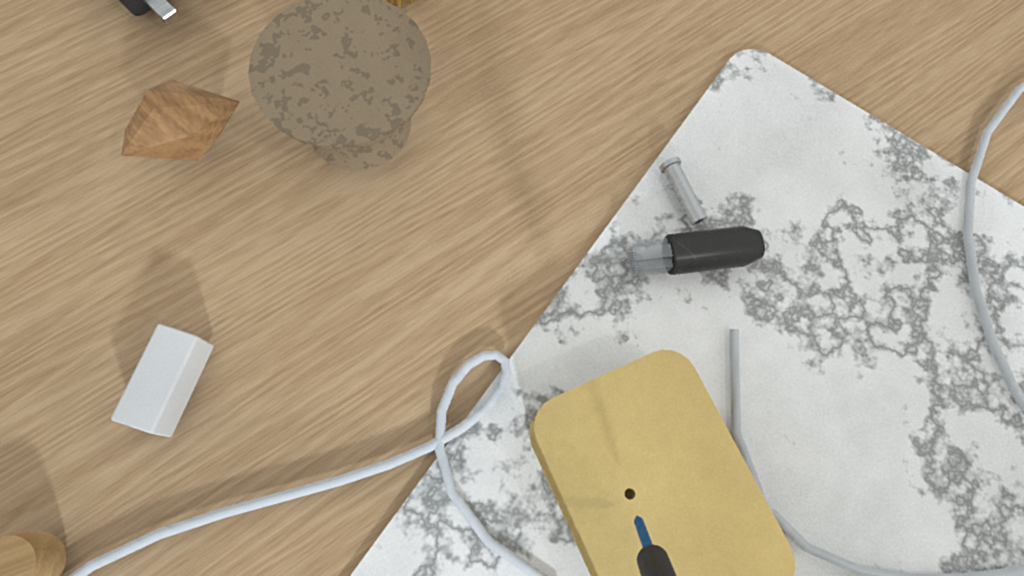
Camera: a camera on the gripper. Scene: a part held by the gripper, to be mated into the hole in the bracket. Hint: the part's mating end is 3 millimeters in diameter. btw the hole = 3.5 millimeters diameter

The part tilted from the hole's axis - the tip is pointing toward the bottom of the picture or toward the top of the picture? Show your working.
Tip at [636, 515]
30 mm back along its center line: [652, 560]
If it were straight, that would be at [662, 519]
The difference has a component of 42.1 px toward the bottom of the picture
At about 4.11 px/mm, that's 42.1 / 4.11 = 10.2 mm
Its rear end leans asin(10.2 / 30) = 20° that way, so its tip points toward the top of the picture
Answer: up

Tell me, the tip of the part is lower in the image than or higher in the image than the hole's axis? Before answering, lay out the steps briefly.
Tip at [636, 515], hole at [629, 493]
Gap along the axis ≈ 8.3 mm
Pushed straight in, it lands at [630, 515]
Its miss has a component of 21.3 px toward the bottom of the picture
Scale that way ≈ 3.31 px/mm
Offset = 21.3 / 3.31 = 6.4 mm
Answer: lower

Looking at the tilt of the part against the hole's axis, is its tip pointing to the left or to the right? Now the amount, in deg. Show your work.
Tip at [636, 515]
30 mm back along its center line: [652, 560]
If it were straight, that would be at [662, 519]
The difference has a component of 10.6 px to the left
At about 3.81 px/mm, that's 10.6 / 3.81 = 2.8 mm
Its rear end leans asin(2.8 / 30) = 5° that way, so its tip points to the right
Answer: right, 5°

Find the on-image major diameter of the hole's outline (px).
12 px

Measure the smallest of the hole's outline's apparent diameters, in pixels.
11 px

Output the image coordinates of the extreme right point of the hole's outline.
[635, 493]

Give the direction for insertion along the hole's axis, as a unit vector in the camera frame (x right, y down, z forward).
[-0.05, 0.29, 0.96]

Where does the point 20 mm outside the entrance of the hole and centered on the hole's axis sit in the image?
[644, 493]

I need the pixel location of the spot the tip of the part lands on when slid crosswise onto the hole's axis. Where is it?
[635, 493]
